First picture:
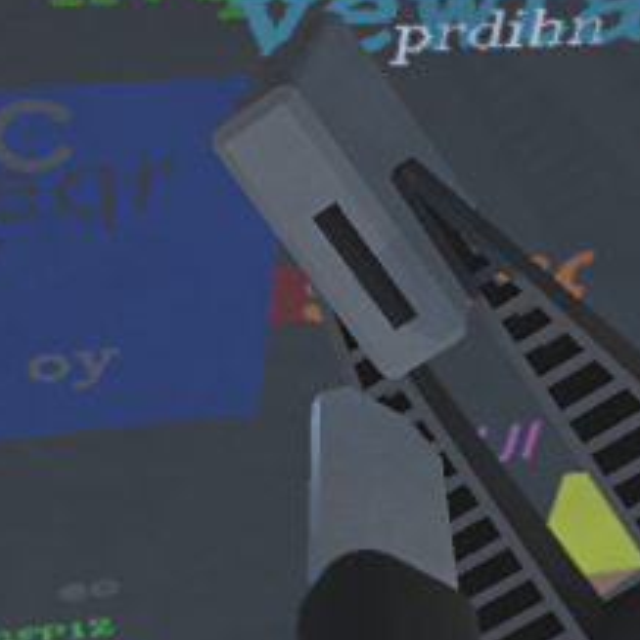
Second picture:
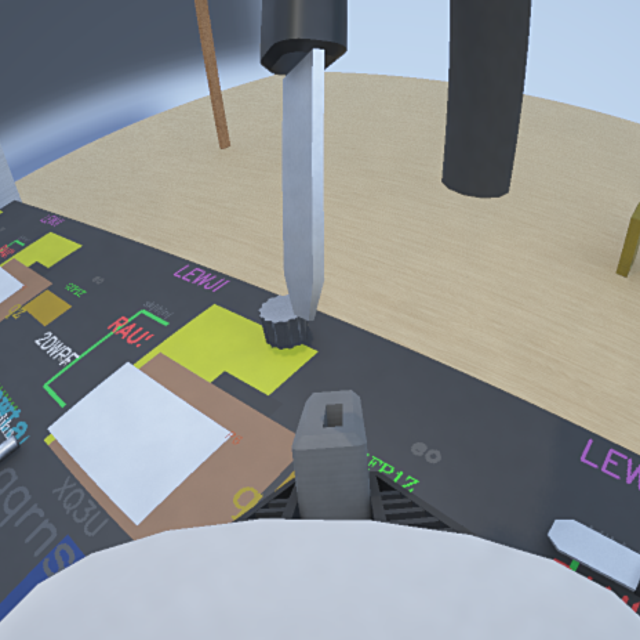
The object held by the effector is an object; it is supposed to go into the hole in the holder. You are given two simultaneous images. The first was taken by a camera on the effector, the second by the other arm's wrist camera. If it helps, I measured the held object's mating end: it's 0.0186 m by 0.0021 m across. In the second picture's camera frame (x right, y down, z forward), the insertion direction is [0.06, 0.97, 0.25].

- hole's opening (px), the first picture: (365, 267)
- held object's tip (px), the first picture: (376, 405)
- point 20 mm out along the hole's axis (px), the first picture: (352, 314)
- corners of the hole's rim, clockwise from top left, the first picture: (311, 217), (335, 201), (418, 315), (395, 330)
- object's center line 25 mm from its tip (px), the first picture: (381, 495)
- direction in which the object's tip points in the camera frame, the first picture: [-0.04, -0.45, 0.89]
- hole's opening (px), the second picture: (333, 414)
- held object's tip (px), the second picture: (303, 317)
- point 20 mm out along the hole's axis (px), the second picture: (326, 326)
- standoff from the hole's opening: 23.0 mm
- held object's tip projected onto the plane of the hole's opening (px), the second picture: (313, 430)
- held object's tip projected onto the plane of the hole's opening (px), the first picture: (389, 343)
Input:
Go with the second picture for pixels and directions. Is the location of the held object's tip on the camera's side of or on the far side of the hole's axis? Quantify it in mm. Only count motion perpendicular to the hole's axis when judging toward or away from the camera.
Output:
11.3 mm to the camera's side
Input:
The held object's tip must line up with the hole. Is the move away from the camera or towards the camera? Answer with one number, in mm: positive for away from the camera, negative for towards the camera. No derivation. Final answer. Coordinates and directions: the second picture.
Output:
11.3
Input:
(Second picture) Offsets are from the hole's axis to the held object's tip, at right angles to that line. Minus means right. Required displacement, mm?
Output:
-4.6 mm
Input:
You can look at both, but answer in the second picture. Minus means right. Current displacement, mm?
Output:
4.6 mm
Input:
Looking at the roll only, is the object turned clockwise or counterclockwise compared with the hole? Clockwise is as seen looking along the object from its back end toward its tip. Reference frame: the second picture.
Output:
counterclockwise
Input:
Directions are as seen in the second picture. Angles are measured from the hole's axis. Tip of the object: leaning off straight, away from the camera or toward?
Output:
Away
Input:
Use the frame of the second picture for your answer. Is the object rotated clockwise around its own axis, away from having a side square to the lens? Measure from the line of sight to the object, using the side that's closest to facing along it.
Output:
no
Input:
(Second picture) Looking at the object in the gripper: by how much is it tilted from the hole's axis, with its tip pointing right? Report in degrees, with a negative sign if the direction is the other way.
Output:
-3
